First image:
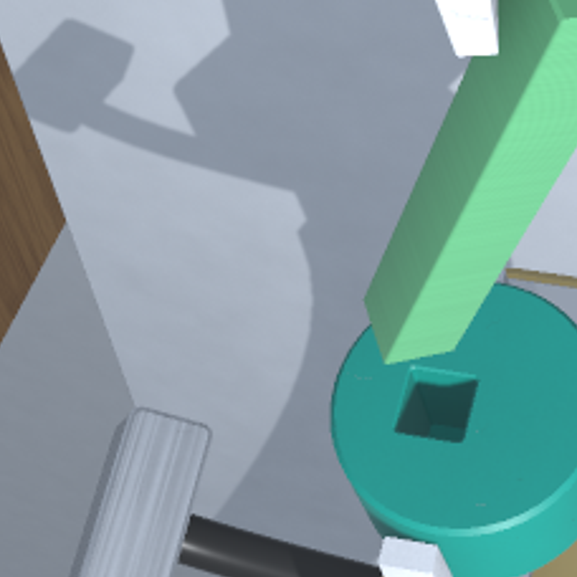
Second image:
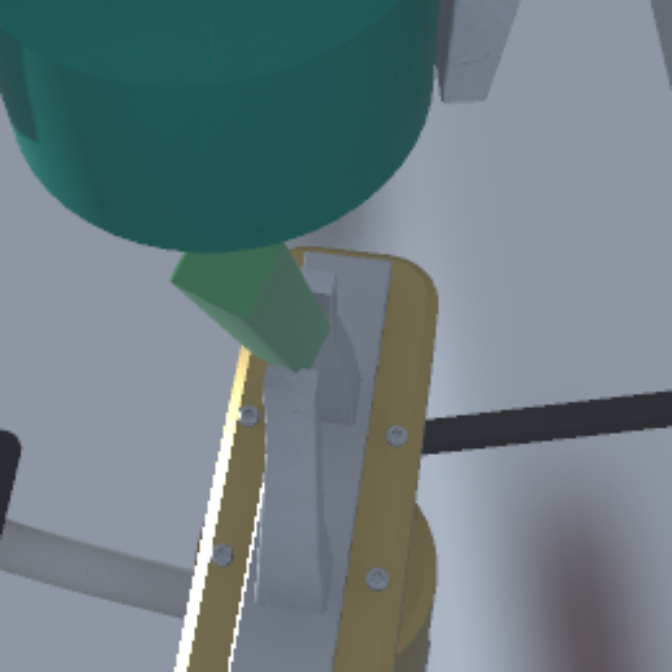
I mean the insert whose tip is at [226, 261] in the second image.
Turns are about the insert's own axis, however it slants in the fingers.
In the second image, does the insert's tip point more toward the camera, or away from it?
toward
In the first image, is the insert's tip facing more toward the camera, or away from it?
away
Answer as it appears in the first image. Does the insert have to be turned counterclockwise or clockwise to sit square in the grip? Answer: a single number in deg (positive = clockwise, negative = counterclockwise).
+20
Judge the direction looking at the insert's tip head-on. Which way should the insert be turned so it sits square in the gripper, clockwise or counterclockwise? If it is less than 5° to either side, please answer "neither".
counterclockwise
